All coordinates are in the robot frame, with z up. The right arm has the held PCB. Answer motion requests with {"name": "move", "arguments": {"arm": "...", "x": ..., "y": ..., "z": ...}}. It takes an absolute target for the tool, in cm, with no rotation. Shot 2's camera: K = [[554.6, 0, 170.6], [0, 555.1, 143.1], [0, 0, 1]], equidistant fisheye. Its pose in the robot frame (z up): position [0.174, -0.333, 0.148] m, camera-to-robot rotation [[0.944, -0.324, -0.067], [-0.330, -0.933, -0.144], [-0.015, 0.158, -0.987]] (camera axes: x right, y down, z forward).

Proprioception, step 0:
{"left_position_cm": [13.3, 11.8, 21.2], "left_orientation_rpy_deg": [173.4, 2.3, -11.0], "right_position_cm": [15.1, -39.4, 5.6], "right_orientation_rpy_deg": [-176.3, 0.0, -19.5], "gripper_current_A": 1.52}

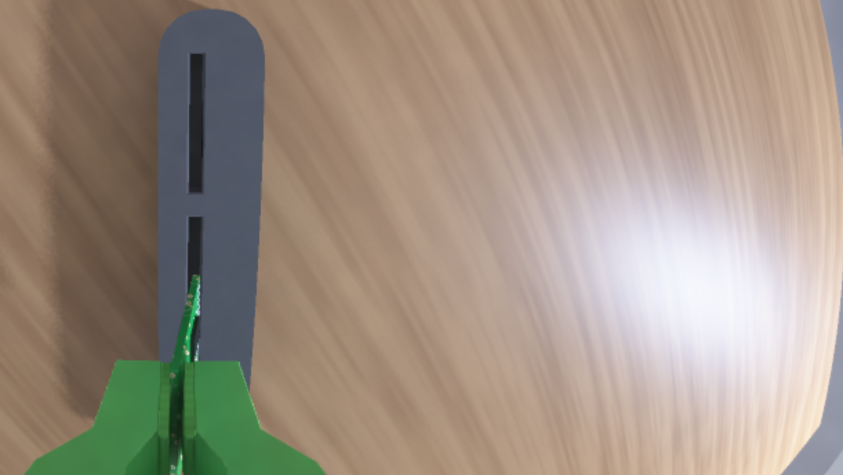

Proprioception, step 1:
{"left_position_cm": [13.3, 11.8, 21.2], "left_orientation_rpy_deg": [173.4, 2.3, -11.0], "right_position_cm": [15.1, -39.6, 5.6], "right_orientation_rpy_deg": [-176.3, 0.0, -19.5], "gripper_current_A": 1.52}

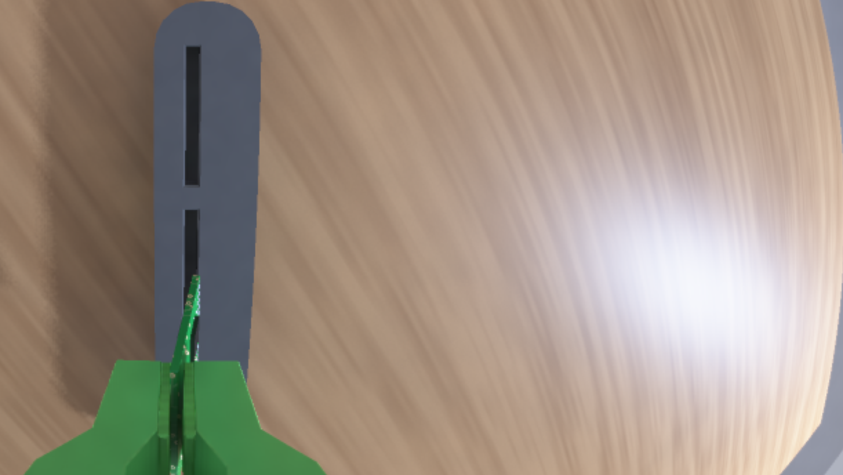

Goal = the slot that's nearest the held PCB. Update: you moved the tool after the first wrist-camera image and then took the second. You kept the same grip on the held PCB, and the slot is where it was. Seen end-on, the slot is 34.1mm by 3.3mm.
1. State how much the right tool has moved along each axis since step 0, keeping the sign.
[0.0, -0.2, 0.0]
